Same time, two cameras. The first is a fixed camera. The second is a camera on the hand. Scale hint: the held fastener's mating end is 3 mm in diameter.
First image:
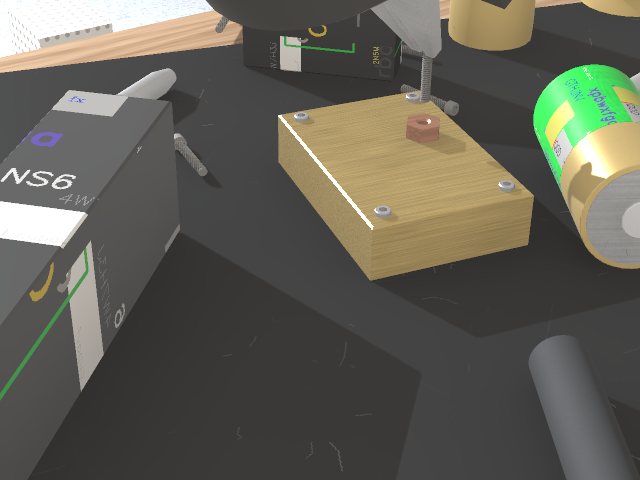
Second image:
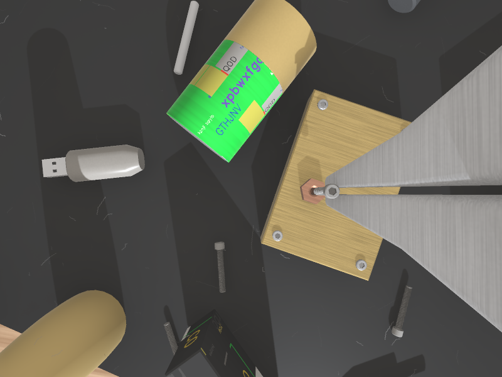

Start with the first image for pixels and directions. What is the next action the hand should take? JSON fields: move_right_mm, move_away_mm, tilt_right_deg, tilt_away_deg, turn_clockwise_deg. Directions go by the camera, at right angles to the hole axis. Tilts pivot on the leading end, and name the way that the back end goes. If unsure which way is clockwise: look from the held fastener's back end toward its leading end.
{"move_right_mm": -0.1, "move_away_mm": -0.1, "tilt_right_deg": 0, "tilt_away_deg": 0, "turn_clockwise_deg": 0}
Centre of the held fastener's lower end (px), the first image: (424, 100)
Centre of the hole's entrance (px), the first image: (423, 121)
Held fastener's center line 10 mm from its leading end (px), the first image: (426, 69)
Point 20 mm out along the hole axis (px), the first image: (427, 58)
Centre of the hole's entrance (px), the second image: (314, 191)
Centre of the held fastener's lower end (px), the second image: (317, 191)
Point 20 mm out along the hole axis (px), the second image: (325, 191)
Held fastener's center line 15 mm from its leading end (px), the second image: (326, 191)
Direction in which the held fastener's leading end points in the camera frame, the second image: [0.01, 0.01, 1.00]
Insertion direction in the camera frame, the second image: [0.01, 0.01, 1.00]
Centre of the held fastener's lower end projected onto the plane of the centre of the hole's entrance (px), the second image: (313, 191)
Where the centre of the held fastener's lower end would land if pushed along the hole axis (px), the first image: (423, 121)
